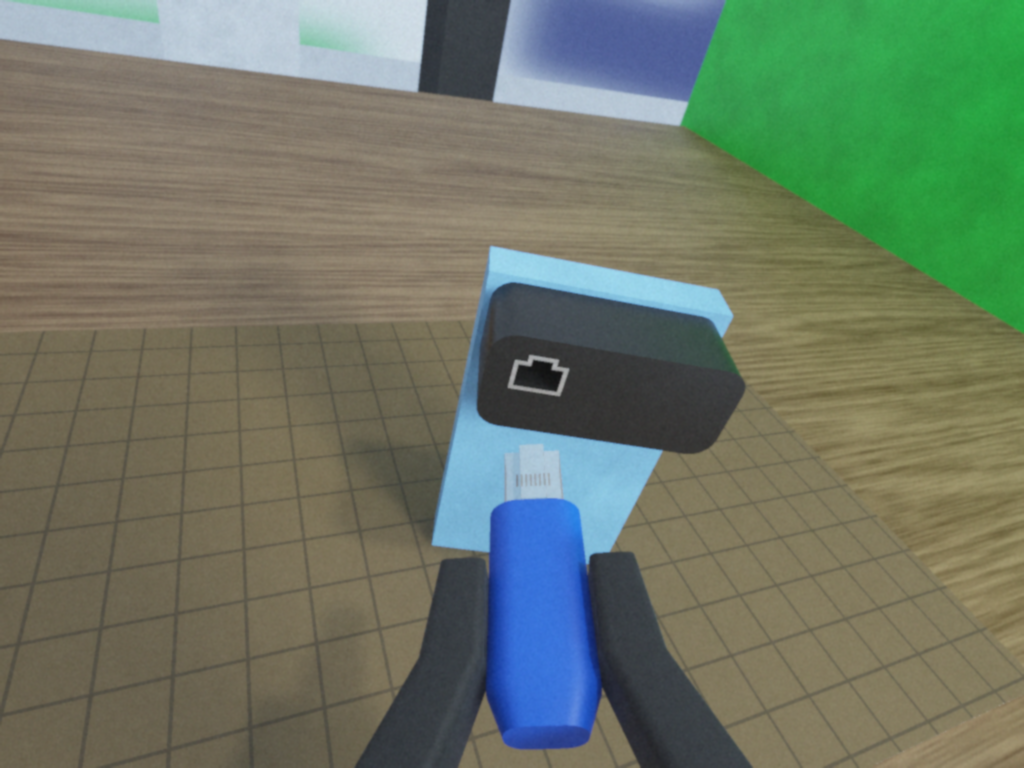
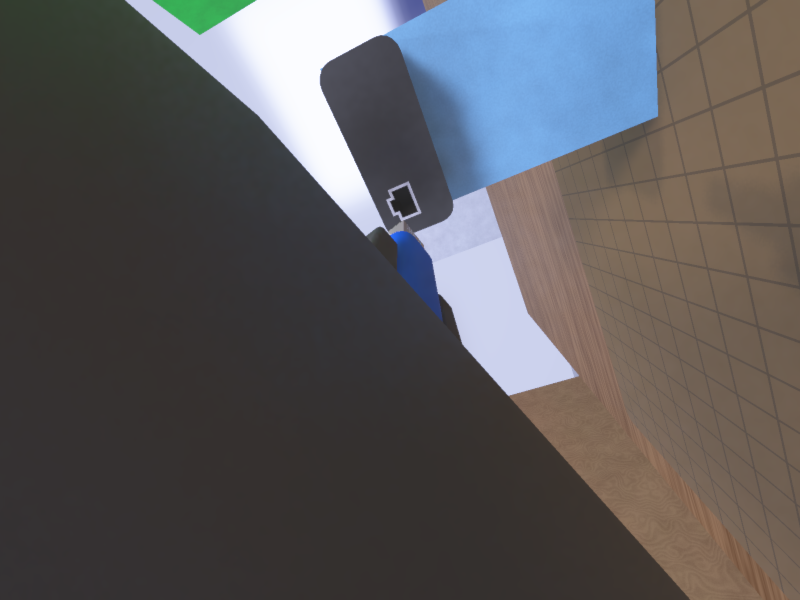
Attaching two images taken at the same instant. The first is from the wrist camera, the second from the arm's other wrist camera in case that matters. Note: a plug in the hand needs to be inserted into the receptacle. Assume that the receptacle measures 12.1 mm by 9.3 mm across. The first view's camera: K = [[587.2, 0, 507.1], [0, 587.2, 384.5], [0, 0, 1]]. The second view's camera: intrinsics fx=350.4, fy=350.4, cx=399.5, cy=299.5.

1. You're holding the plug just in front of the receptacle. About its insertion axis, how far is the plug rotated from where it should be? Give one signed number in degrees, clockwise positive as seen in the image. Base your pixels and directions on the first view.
-15.3°

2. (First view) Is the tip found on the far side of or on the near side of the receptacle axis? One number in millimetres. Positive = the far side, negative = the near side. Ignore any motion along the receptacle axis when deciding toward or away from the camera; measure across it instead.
-1.9

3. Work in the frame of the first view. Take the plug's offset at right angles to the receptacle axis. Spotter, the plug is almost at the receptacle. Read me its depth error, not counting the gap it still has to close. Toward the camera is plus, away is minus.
+1.9 mm

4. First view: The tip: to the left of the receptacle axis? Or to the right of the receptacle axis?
left
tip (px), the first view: (532, 461)
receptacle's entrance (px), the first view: (538, 378)
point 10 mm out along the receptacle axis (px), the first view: (539, 403)
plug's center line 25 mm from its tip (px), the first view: (537, 560)
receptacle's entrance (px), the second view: (404, 201)
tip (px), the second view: (406, 237)
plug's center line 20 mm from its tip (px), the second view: (407, 263)
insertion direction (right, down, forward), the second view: [0.00, -0.53, 0.85]
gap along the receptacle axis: 31.6 mm
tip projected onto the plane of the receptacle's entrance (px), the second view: (405, 209)
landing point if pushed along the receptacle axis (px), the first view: (527, 373)

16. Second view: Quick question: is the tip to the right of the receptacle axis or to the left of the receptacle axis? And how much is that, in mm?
0.0 mm
